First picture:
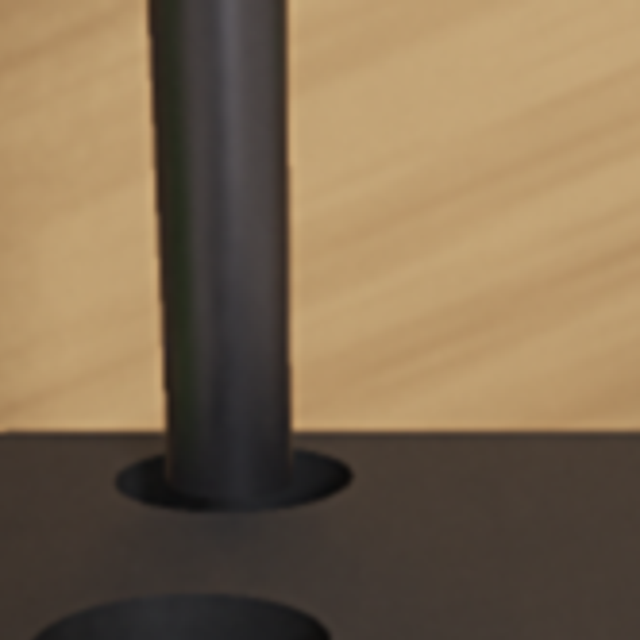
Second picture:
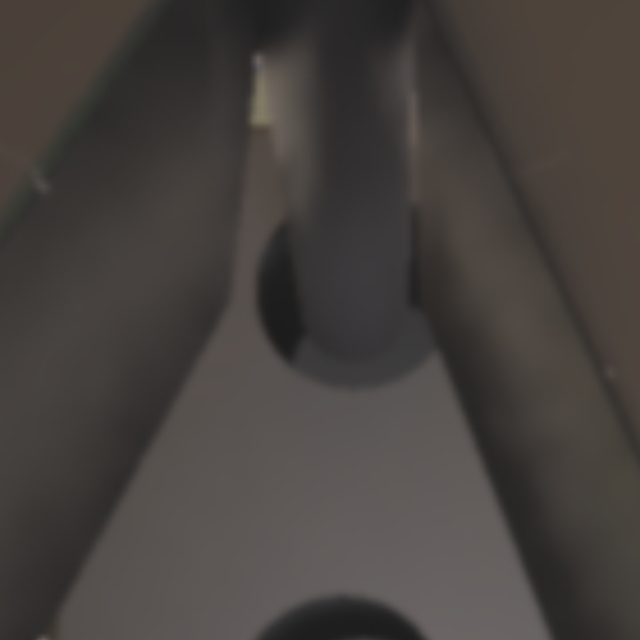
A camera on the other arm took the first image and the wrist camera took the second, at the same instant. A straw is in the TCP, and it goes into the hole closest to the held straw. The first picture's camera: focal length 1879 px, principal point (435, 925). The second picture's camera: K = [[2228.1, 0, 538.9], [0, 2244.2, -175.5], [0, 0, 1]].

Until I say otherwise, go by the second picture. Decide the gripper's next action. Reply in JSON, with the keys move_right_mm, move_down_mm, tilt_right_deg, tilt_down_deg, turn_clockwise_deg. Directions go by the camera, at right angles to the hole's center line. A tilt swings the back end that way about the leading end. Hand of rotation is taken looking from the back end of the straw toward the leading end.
{"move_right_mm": 0.1, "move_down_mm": -1.4, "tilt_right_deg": -2, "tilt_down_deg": 0, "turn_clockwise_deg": 0}
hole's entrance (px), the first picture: (234, 477)
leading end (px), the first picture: (230, 480)
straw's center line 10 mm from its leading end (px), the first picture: (224, 271)
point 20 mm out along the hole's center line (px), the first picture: (211, 40)
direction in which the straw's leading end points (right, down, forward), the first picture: [-0.03, 0.87, 0.49]
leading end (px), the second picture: (354, 308)
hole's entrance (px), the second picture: (357, 286)
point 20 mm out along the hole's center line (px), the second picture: (341, 195)
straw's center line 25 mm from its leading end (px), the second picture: (348, 195)
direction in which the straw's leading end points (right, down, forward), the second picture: [-0.06, 0.41, 0.91]
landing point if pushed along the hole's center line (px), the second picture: (355, 309)
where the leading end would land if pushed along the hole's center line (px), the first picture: (230, 485)
